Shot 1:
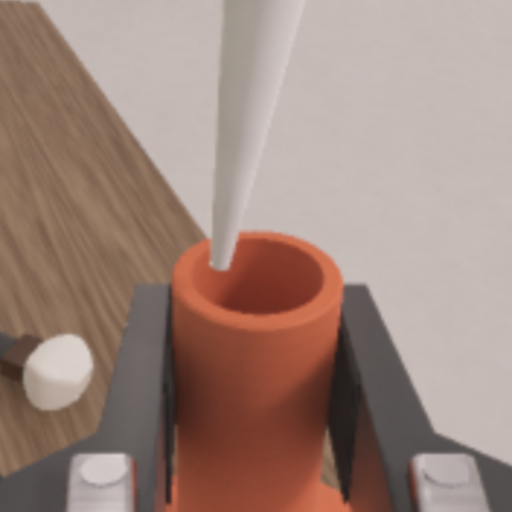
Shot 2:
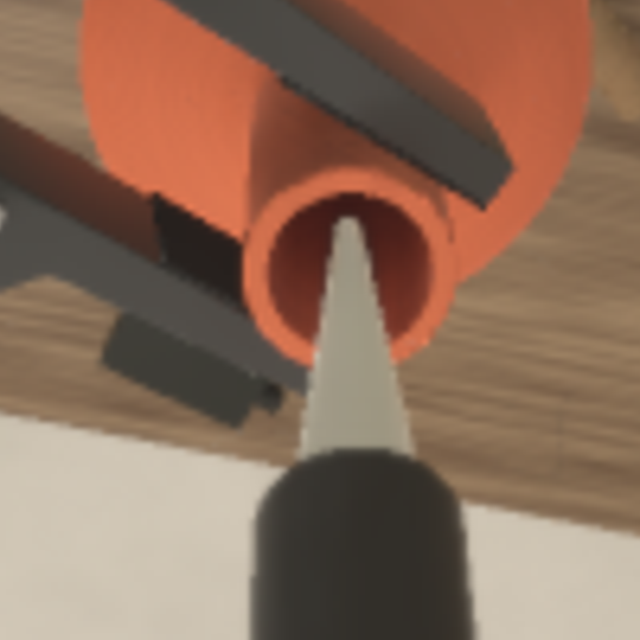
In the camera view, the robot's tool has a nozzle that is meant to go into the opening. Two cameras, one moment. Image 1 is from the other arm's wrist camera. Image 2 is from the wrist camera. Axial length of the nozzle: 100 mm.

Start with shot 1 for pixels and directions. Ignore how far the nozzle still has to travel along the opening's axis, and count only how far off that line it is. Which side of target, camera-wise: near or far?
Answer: Near.

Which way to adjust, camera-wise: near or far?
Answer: Far.

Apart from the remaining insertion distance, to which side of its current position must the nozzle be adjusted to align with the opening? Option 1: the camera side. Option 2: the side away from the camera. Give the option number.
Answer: 2

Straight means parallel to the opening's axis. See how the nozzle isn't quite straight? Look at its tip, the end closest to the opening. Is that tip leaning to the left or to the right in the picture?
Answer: Left

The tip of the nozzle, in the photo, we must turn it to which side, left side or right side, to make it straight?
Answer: right

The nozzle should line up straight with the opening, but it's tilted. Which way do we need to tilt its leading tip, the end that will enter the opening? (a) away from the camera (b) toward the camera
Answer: a

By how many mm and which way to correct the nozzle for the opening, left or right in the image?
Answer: 4.9 mm right

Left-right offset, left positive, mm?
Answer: 4.9 mm
